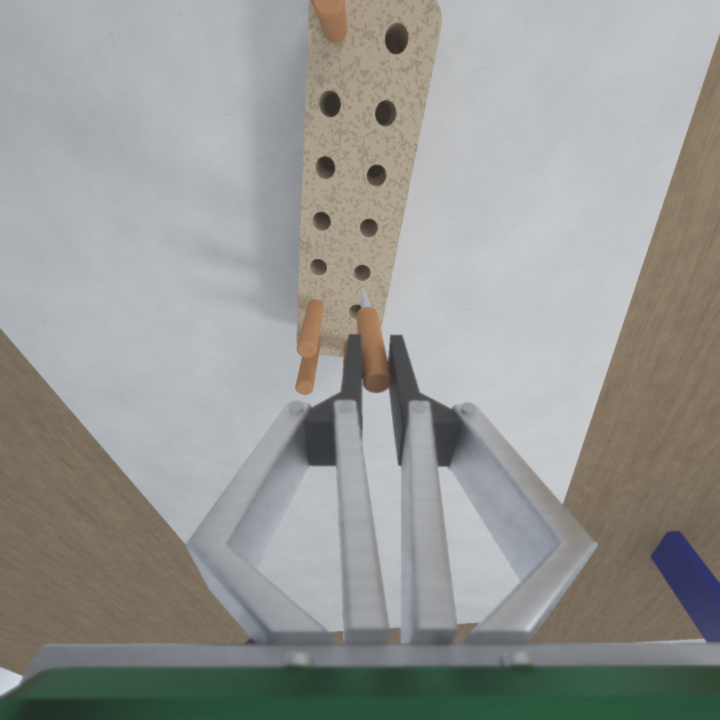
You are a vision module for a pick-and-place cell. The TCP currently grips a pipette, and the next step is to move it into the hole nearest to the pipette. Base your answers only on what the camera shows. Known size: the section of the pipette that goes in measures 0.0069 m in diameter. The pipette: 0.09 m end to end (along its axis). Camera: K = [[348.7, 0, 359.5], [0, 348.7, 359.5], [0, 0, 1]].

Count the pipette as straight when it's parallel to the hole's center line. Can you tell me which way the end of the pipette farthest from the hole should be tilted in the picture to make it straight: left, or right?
Left
